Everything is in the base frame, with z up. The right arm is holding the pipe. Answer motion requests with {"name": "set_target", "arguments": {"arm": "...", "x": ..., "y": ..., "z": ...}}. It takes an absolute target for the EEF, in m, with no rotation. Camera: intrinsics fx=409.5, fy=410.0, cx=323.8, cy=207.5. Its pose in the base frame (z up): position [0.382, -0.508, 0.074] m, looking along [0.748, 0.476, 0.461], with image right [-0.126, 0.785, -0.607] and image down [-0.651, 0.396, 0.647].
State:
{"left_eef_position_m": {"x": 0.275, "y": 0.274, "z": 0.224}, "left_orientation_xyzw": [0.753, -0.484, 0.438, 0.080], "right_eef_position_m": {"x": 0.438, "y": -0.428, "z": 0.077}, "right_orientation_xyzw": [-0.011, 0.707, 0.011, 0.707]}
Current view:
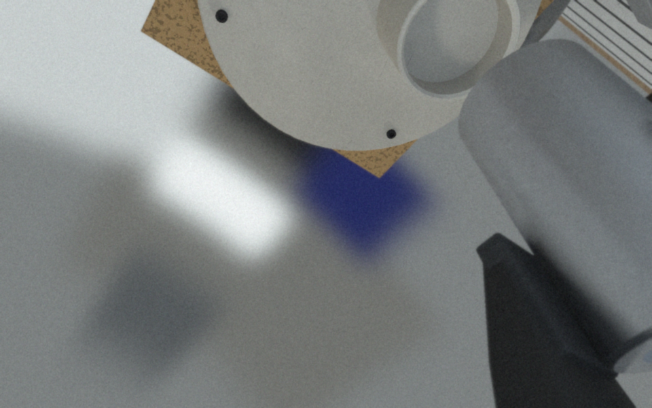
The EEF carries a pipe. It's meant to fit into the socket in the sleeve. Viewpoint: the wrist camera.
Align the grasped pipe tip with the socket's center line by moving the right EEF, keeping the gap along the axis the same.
{"name": "set_target", "arguments": {"arm": "right", "x": 0.438, "y": -0.430, "z": 0.077}}

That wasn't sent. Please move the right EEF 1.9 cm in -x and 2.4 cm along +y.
{"name": "set_target", "arguments": {"arm": "right", "x": 0.419, "y": -0.404, "z": 0.077}}
